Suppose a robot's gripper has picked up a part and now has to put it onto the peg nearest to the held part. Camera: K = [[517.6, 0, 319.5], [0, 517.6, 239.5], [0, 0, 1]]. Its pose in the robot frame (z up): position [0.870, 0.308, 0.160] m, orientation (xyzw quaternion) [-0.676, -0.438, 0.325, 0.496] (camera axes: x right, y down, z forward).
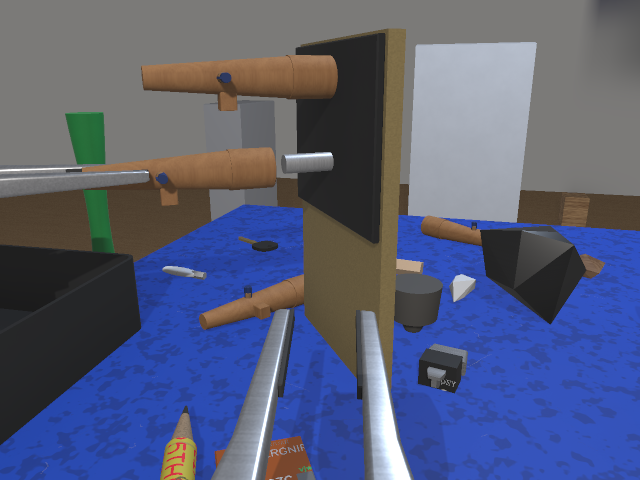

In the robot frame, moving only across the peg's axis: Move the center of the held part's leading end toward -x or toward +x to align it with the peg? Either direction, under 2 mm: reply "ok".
+x

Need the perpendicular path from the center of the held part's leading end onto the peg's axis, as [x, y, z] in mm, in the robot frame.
[6.9, -0.3, 2.4]

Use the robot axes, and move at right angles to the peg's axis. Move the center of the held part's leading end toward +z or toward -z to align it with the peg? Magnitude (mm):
2.4 mm +z

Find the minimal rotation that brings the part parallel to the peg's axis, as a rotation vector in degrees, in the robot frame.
[0, 0, 1]

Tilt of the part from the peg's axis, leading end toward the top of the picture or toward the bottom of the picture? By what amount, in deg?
0°

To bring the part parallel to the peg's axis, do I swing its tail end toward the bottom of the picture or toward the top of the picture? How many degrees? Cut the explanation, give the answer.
0°

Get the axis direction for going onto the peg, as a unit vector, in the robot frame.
[0.05, 1.00, 0.00]

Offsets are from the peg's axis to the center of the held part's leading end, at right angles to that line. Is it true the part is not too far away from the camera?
No

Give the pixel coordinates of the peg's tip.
[283, 164]

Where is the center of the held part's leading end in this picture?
[271, 167]

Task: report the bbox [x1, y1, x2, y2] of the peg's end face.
[281, 154, 286, 173]

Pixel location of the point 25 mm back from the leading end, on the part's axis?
[224, 170]

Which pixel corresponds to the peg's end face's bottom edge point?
[284, 173]

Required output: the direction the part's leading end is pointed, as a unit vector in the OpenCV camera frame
[0.94, -0.11, 0.33]

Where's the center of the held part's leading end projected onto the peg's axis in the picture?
[274, 164]
